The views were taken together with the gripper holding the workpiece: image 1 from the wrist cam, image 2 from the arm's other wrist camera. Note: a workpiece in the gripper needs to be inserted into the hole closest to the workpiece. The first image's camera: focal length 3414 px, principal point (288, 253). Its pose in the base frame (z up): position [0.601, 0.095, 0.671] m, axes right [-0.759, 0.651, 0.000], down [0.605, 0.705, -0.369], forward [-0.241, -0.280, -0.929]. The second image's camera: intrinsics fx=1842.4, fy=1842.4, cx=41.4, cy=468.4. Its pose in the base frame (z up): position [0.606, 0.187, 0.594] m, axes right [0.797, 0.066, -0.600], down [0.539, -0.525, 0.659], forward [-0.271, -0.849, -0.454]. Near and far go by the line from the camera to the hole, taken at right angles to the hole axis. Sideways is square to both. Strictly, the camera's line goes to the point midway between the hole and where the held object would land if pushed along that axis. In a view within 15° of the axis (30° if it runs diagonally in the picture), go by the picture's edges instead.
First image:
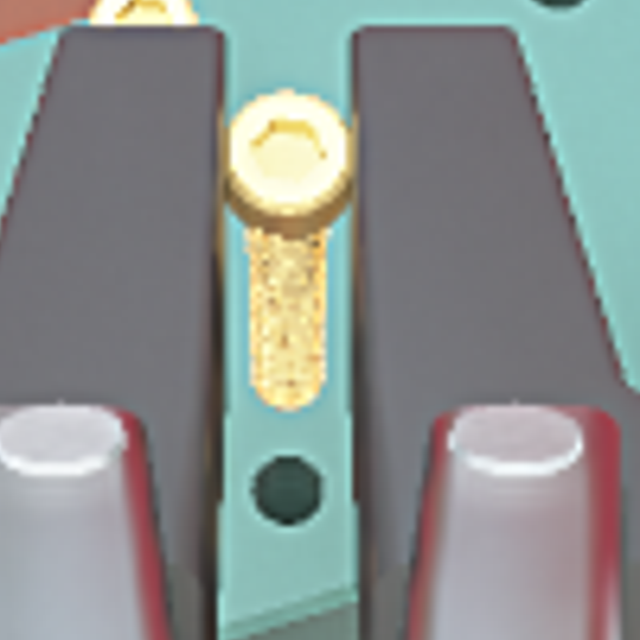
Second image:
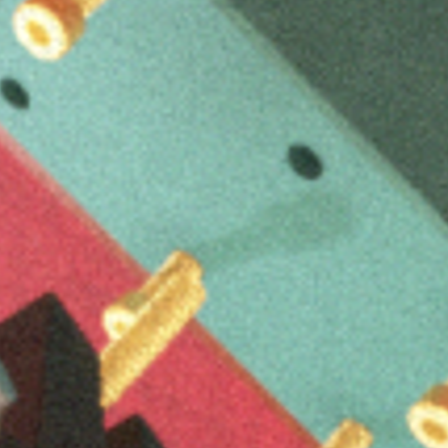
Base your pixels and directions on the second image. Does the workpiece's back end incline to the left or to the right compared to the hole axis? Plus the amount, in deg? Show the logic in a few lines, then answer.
Tip at (190, 287)
10 mm back along its center line: (129, 353)
If it were straight, that would be at (129, 353)
The difference has a component of 0.1 px to the left
At about 10.71 px/mm, that's 0.1 / 10.71 = 0.0 mm
Its back end leans asin(0.0 / 10) = 0° that way
So: 0 deg
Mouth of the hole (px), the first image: (288, 490)
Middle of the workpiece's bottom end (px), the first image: (287, 377)
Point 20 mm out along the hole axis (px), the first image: (288, 381)
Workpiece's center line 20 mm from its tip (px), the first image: (287, 243)
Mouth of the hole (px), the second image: (304, 162)
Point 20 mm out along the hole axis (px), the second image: (193, 283)
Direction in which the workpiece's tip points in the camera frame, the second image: [0.60, -0.66, 0.45]
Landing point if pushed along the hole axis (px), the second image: (304, 162)
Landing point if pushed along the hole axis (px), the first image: (287, 490)
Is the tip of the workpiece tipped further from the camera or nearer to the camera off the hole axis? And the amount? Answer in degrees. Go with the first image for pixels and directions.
0 deg
